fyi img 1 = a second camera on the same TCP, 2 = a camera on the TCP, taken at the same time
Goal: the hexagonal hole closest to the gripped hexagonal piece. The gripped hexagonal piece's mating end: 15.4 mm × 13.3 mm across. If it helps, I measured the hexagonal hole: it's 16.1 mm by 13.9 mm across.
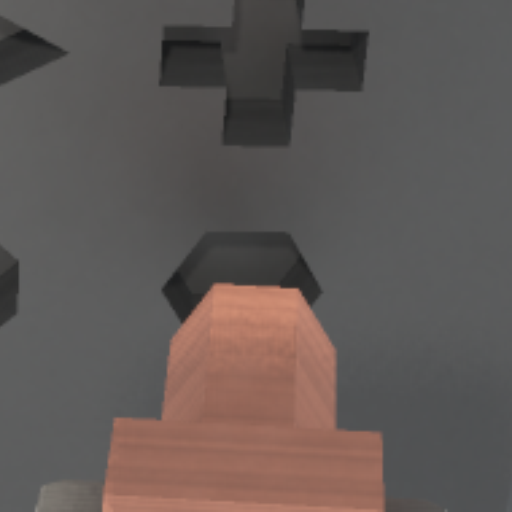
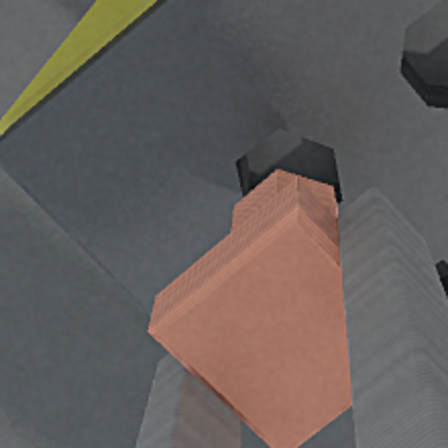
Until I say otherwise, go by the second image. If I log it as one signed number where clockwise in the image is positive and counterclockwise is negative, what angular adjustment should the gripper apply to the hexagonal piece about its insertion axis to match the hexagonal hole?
1.8°
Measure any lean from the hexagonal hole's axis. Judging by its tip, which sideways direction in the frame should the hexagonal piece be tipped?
Right
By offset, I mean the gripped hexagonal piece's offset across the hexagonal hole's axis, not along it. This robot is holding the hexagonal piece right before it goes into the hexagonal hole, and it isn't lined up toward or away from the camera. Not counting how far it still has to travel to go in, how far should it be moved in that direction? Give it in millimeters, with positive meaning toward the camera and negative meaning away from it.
+1 mm
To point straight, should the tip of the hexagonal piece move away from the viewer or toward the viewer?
toward
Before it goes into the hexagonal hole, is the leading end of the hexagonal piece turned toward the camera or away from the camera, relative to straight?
away
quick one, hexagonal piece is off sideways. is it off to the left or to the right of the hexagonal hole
to the right
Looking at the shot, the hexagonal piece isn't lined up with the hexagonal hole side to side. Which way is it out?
Right
